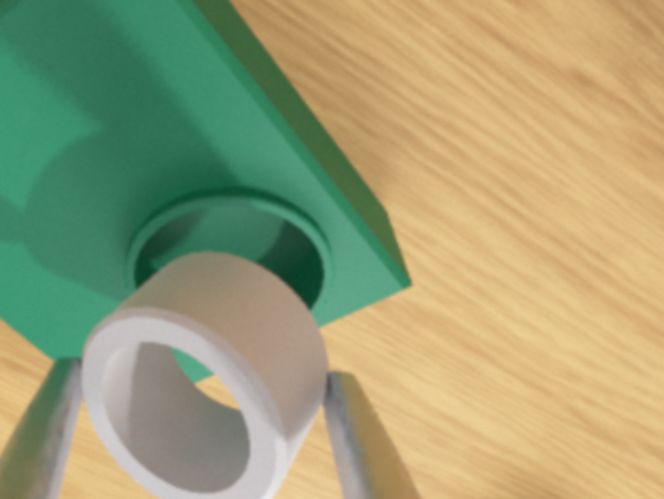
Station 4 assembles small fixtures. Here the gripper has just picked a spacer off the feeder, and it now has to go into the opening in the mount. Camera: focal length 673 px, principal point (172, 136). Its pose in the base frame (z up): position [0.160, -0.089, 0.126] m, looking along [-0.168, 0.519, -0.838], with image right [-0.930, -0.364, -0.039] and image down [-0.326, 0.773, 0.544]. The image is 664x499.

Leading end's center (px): (229, 345)
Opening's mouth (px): (228, 280)
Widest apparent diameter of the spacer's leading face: 211 px
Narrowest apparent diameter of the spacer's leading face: 153 px
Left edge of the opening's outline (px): (134, 282)
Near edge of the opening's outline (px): (225, 205)
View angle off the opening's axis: 45°
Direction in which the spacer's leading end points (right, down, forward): [0.50, -0.28, 0.82]
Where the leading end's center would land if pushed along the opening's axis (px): (227, 289)
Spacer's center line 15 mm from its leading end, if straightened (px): (232, 419)
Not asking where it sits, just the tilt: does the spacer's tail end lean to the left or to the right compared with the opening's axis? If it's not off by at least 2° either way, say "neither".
Left
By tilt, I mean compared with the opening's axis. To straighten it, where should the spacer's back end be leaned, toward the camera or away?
It should be leaned away from the camera.
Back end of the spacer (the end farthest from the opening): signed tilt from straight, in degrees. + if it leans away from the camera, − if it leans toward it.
-16°
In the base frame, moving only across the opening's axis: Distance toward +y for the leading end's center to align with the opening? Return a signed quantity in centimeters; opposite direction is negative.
-0.2
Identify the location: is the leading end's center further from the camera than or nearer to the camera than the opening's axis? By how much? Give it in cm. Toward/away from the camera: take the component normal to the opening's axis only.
0.3 cm further
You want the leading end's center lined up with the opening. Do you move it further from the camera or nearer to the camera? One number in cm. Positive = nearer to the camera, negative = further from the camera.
+0.3
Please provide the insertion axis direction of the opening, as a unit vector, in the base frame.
[0.00, 0.00, -1.00]
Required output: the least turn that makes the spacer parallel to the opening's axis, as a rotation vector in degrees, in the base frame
[-2, -31, 0]
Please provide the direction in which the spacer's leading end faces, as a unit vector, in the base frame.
[-0.51, 0.03, -0.86]
